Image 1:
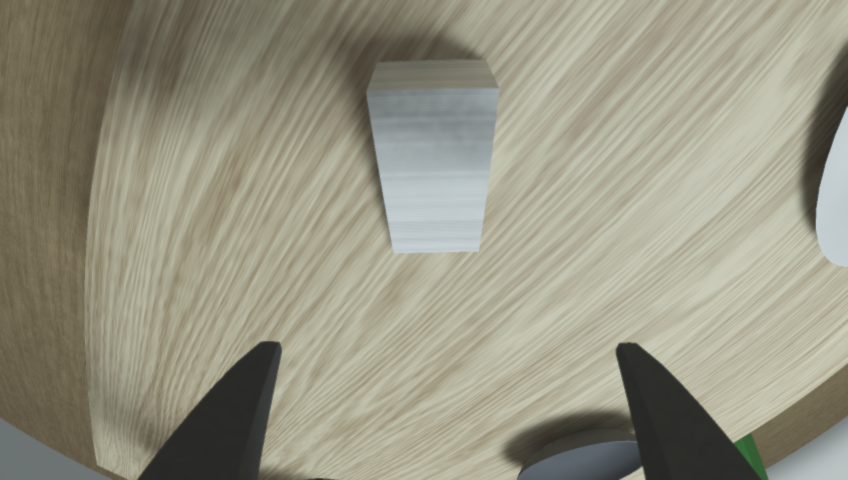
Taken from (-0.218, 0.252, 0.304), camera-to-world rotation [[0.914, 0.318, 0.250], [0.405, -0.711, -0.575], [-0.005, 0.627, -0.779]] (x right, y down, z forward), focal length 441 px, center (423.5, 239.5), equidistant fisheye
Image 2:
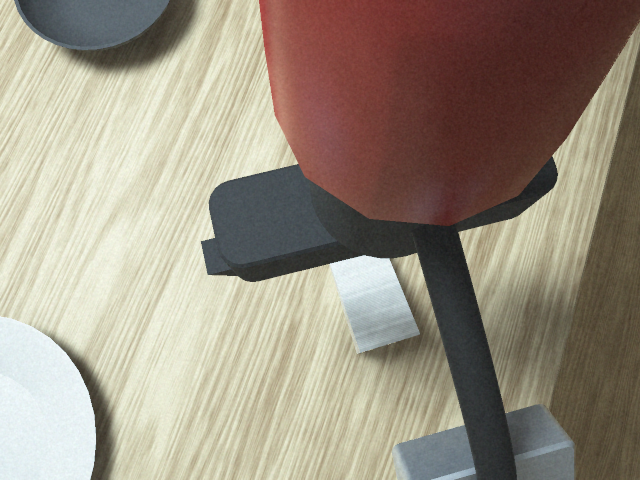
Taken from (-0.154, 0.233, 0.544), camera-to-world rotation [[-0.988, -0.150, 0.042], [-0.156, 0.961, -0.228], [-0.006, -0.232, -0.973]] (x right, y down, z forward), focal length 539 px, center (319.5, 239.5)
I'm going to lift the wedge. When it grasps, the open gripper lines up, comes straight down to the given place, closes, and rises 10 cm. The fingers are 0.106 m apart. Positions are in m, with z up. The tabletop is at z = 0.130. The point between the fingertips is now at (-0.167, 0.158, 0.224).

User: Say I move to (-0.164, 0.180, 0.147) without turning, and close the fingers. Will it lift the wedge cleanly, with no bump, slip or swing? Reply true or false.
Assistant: true

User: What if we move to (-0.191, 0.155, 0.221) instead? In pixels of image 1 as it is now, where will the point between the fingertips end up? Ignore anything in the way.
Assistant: (375, 328)

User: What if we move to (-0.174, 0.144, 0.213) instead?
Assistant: (414, 343)

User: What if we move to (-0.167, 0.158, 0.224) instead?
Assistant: (456, 351)

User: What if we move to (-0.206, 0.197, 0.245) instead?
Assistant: (367, 274)

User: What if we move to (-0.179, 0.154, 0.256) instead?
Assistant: (409, 444)

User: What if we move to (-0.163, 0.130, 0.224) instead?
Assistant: (428, 397)

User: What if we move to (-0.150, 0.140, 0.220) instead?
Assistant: (473, 381)

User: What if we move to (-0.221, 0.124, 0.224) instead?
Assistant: (261, 362)
